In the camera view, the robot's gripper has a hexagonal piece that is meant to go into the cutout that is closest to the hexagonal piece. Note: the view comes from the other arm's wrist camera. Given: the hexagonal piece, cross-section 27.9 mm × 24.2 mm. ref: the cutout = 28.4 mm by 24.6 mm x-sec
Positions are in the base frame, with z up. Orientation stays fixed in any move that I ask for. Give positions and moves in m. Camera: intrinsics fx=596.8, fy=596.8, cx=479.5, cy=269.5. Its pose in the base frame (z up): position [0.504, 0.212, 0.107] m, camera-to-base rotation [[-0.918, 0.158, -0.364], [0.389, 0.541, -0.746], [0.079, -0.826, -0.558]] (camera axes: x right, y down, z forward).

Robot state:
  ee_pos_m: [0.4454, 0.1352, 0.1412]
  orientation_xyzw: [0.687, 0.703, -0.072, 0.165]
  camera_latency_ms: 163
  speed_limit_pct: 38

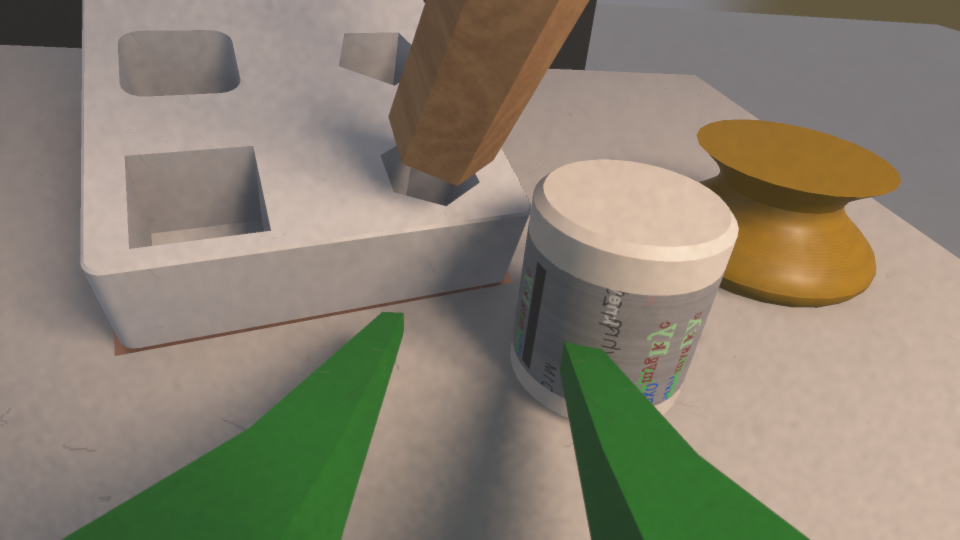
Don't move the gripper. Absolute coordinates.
[0.4454, 0.1352, 0.1412]

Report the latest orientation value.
[0.687, 0.703, -0.072, 0.165]
